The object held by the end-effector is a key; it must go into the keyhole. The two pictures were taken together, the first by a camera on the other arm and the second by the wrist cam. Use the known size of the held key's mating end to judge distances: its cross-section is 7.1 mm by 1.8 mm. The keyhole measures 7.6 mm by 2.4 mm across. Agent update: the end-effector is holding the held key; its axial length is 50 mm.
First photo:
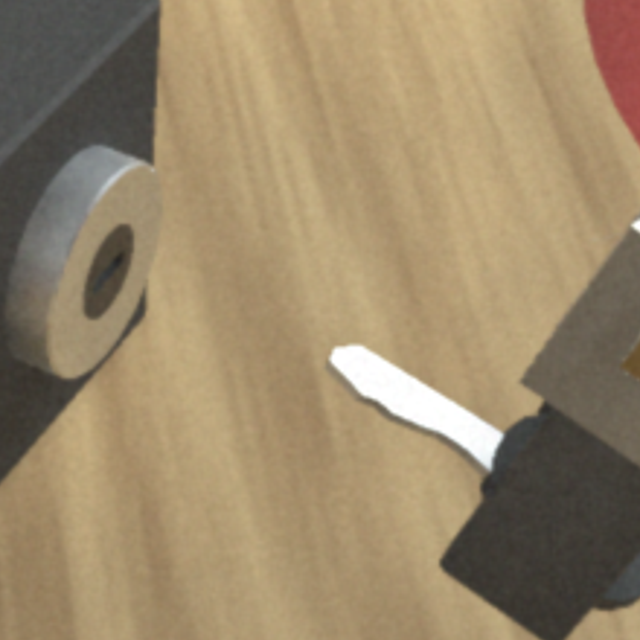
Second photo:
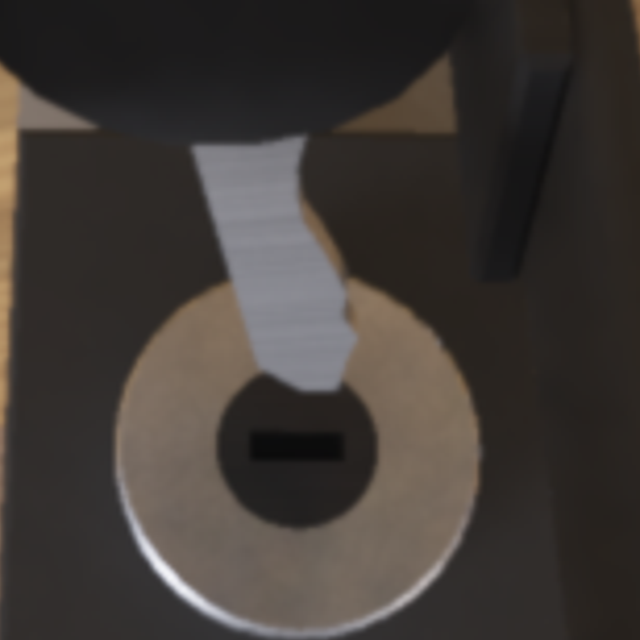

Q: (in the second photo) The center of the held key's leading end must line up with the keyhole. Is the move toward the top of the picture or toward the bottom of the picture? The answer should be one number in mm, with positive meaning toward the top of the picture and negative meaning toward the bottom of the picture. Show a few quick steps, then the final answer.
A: Tip at (321, 378), keyhole at (297, 446)
Gap along the axis ≈ 31.4 mm
Pushed straight in, it lands at (297, 446)
Its miss has a component of 0.0 px toward the bottom of the picture
Scale that way ≈ 12.57 px/mm
Offset = 0.0 / 12.57 = 0.0 mm
Answer: 0.0
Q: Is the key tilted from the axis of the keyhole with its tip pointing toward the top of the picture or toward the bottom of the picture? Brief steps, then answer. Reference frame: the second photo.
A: Tip at (321, 378)
30 mm back along its center line: (234, 43)
If it were straight, that would be at (359, 271)
The difference has a component of 248.8 px toward the top of the picture
At about 18.99 px/mm, that's 248.8 / 18.99 = 13.1 mm
Its tail end leans asin(13.1 / 30) = 26° that way, so its tip points toward the bottom of the picture
Answer: down
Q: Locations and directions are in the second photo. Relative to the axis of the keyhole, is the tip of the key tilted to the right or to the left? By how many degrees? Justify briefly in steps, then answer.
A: Tip at (321, 378)
30 mm back along its center line: (234, 43)
If it were straight, that would be at (359, 271)
The difference has a component of 115.7 px to the left
At about 19.85 px/mm, that's 115.7 / 19.85 = 5.8 mm
Its tail end leans asin(5.8 / 30) = 11° that way, so its tip points to the right
Answer: right, 11 degrees
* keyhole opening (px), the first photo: (108, 271)
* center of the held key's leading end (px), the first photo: (330, 358)
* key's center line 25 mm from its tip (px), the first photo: (498, 461)
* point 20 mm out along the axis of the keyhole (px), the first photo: (248, 326)
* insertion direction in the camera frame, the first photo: [-0.88, -0.35, 0.31]
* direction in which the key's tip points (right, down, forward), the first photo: [-0.84, -0.52, -0.15]
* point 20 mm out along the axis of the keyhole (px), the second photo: (311, 406)
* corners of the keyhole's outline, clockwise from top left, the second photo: (249, 430), (344, 431), (344, 461), (249, 460)
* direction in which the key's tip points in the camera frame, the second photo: [0.21, 0.70, 0.69]
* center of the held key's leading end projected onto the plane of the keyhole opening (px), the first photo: (108, 271)
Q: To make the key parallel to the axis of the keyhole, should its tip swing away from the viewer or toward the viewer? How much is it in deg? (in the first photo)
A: away, 27 degrees
